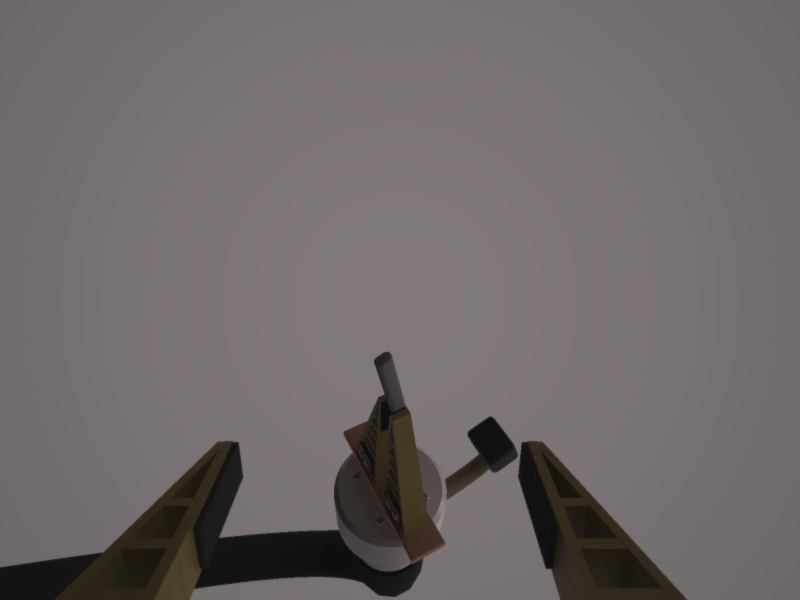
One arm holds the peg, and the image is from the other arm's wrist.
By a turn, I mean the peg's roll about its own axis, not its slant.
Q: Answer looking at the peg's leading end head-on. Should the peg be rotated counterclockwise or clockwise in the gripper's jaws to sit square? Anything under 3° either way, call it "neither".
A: clockwise

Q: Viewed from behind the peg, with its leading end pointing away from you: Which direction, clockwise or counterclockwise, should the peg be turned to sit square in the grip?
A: counterclockwise

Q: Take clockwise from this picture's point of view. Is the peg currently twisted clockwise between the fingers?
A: no

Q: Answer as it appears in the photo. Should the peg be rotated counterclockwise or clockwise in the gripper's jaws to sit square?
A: clockwise
